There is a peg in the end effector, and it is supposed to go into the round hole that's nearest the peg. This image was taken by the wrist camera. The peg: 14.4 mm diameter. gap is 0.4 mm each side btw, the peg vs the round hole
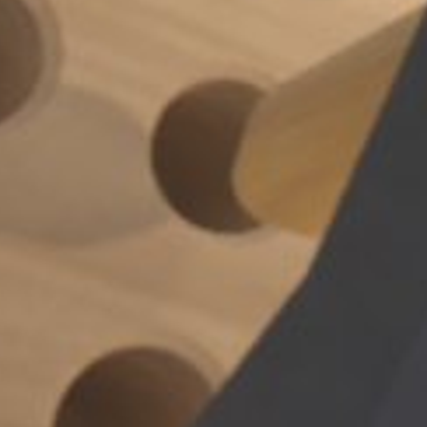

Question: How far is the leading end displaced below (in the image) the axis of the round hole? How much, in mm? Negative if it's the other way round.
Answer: 3.9
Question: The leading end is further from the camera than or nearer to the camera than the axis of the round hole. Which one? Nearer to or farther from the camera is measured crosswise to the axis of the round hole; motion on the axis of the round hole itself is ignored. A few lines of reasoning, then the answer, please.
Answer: Leading end at [274, 179], round hole at [233, 152]
Gap along the axis ≈ 10.3 mm
Pushed straight in, it lands at [223, 204]
Its miss has a component of 32.6 px nearer to the camera
Scale that way ≈ 10.0 px/mm
Offset = 32.6 / 10.0 = 3.3 mm
Answer: Nearer
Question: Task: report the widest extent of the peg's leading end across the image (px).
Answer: 88
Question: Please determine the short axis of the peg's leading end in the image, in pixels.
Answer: 81
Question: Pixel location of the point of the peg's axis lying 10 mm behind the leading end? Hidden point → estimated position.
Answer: [329, 152]
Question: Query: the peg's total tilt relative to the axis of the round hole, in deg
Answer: 0
